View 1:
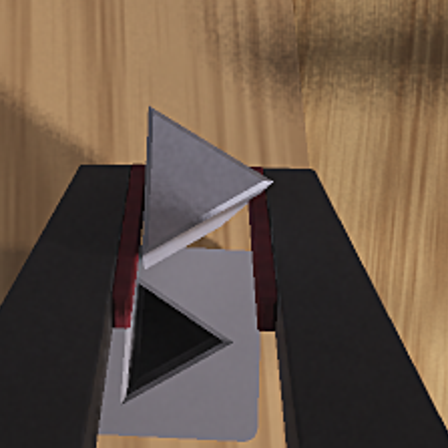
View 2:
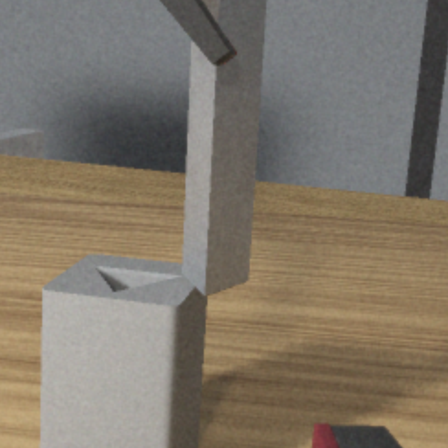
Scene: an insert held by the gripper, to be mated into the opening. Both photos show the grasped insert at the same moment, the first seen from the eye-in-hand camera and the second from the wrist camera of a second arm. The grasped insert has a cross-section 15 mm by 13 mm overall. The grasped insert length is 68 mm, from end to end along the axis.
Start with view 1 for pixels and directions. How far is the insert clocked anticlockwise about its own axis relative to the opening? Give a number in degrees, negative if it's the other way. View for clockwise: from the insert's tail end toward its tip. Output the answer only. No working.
+2
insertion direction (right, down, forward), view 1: [-0.02, 0.32, 0.95]
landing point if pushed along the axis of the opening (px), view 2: (211, 287)
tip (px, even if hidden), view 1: (171, 225)
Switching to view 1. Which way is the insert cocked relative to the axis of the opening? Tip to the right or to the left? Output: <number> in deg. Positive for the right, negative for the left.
-3
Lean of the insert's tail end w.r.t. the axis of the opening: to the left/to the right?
right
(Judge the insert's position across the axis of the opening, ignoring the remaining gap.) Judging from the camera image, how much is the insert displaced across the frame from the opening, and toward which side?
1.4 mm toward the right
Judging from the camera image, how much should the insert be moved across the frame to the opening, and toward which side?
1.4 mm toward the left
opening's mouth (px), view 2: (129, 277)
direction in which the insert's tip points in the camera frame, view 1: [-0.07, 0.31, 0.95]
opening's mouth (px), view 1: (161, 338)
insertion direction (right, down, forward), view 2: [-0.04, 0.97, 0.25]
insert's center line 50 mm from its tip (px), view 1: (181, 197)
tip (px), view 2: (211, 285)
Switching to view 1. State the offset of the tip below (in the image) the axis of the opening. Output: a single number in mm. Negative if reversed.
-18.7
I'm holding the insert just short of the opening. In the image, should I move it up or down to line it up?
down
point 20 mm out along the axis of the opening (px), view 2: (133, 189)
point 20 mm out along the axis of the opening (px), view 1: (156, 345)
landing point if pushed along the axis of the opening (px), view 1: (171, 226)
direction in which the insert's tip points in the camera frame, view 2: [-0.02, 0.95, 0.30]
